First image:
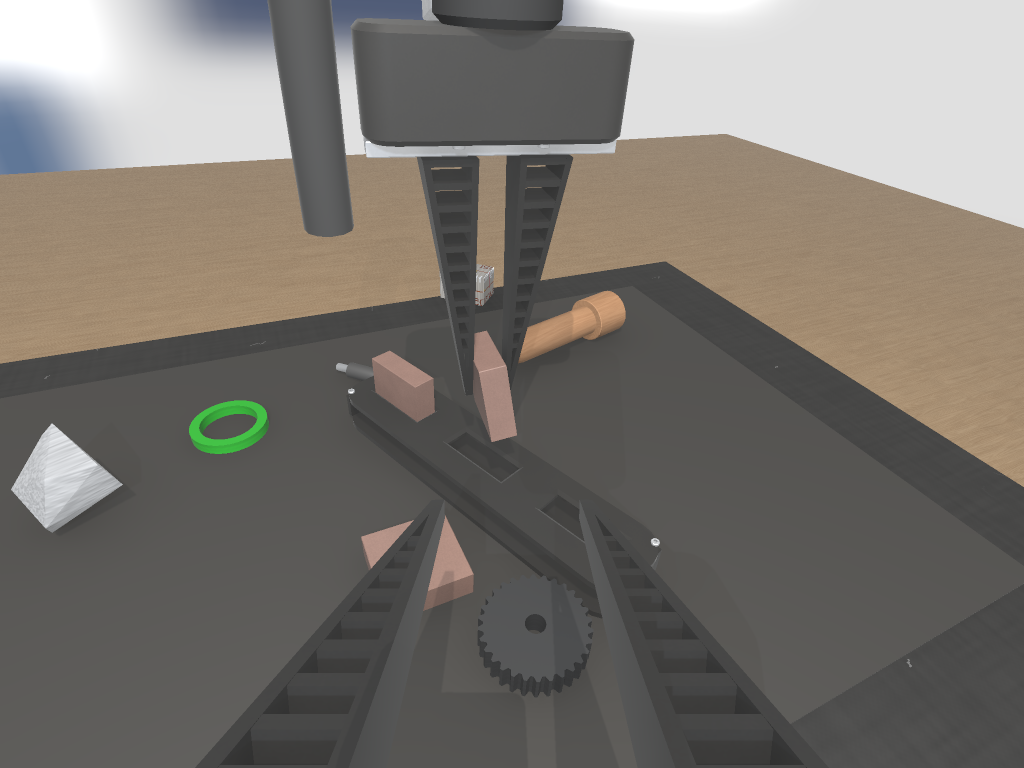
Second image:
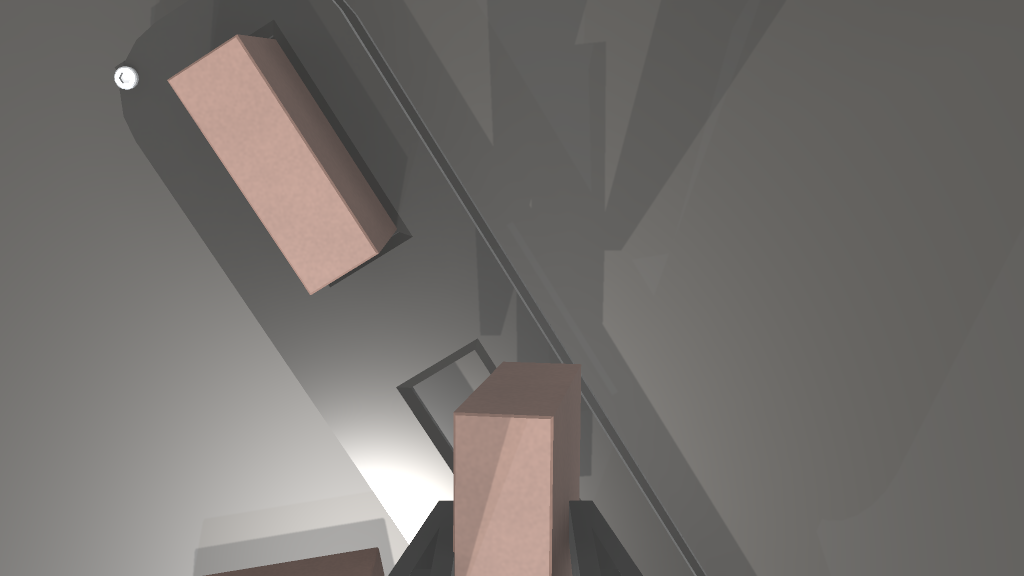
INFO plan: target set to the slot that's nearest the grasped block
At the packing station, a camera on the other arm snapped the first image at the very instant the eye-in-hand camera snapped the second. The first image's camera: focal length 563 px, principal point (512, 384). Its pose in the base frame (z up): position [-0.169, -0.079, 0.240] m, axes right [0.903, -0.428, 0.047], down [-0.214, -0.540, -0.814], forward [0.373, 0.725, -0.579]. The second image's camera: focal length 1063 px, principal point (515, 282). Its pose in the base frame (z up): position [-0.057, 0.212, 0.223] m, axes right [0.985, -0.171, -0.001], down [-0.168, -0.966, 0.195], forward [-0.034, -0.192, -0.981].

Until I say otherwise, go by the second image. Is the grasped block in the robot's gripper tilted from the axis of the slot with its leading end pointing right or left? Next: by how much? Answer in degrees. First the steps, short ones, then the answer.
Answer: Leading end at (541, 479)
30 mm back along its center line: (515, 534)
If it were straight, that would be at (545, 554)
The difference has a component of 29.6 px left
At about 6.65 px/mm, that's 29.6 / 6.65 = 4.5 mm
Its back end leans asin(4.5 / 30) = 9° that way, so its leading end points right
So: right, 9°
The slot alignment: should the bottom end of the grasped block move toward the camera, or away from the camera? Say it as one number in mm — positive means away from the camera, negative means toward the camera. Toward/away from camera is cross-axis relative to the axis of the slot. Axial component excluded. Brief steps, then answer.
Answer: The second image: leading end at (541, 479), slot at (500, 460)
The first image: leading end at (494, 417), slot at (482, 453)
Let g be the gap along the axis, d the offset away from the second image's camera, and s the offset to the right in the second image
s ≈ 7.6 mm
In the second image it looks 3.0 mm out along the axis: 0.35 g + 0.93 d - 0.05 s = 3.0
In the first image it looks 19.8 mm out along the axis: 0.74 g - 0.65 d + 0.17 s = 19.8
Solving: g = 21.2 mm, d = -4.3 mm
So: +4.3
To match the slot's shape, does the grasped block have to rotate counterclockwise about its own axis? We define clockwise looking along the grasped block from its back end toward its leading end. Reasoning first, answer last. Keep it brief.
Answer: Across its leading end, its midline runs from (502, 477) to (579, 481)
Matched to the slot, that would run from (508, 497) to (574, 461)
So it's rolled about 32° clockwise
So: yes
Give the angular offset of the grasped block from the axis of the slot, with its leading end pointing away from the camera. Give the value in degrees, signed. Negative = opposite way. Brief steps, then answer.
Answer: Leading end at (541, 479)
30 mm back along its center line: (515, 534)
If it were straight, that would be at (545, 554)
The difference has a component of 19.3 px toward the camera
At about 6.2 px/mm, that's 19.3 / 6.2 = 3.1 mm
Its back end leans asin(3.1 / 30) = 6° that way, so its leading end points away from the camera
So: +6
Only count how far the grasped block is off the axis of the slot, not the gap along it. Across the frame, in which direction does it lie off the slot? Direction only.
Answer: right
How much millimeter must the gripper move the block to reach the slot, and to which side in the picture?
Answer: 7.6 mm to the left
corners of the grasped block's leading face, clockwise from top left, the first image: (474, 401), (497, 395), (517, 435), (491, 442)
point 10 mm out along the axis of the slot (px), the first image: (483, 440)
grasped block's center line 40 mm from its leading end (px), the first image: (484, 355)
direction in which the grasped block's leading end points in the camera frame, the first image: [0.13, 0.84, 0.53]
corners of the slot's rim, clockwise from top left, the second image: (410, 390), (474, 352), (588, 529), (525, 564)
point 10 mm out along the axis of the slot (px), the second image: (499, 479)
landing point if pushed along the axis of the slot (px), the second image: (538, 439)
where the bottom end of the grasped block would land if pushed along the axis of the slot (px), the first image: (493, 446)
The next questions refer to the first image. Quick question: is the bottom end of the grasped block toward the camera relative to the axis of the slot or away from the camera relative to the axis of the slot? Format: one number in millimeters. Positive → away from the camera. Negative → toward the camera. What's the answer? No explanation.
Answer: +6.3
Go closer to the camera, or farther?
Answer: Closer.
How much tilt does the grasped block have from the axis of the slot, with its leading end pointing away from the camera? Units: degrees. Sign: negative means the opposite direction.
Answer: -4
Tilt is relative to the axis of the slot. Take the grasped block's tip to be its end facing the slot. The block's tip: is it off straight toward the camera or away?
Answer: Toward, by 4°.
